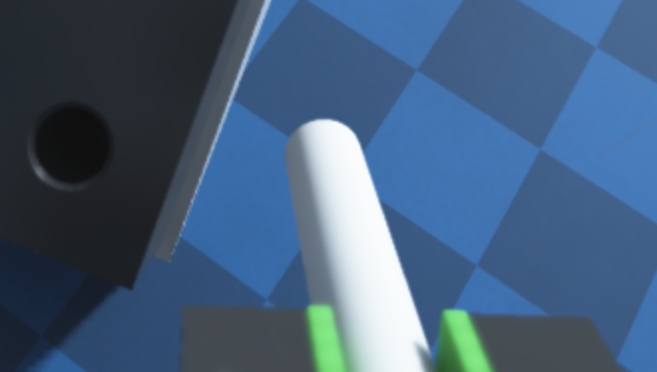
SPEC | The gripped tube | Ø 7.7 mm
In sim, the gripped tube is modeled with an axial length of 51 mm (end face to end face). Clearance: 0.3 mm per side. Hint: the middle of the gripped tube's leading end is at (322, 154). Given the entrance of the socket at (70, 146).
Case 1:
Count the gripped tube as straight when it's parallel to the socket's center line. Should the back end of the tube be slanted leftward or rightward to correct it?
It should be slanted leftward.
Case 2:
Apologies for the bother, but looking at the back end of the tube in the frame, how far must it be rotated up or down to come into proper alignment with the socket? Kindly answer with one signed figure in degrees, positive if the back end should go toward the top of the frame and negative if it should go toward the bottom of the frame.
+21°
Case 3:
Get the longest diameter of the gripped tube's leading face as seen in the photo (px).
75 px
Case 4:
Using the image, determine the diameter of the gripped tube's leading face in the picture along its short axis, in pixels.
67 px
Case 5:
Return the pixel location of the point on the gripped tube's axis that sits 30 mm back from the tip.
(371, 347)
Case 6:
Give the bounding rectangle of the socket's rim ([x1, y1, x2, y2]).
[33, 107, 108, 184]
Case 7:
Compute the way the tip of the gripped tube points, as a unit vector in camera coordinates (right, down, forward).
[0.00, -0.29, 0.96]
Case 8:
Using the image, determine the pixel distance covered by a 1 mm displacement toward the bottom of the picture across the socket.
9.4
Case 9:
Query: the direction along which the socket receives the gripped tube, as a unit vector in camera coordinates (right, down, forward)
[0.09, 0.07, 0.99]
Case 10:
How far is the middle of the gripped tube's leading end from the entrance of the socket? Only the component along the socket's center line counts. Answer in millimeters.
Unclear from nearly end-on: about 0 to 8 mm. A side view would help.
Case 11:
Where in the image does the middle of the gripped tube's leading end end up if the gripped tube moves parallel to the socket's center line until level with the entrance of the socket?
(321, 150)
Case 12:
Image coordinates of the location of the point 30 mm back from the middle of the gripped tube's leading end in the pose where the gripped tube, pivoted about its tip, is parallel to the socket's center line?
(333, 203)
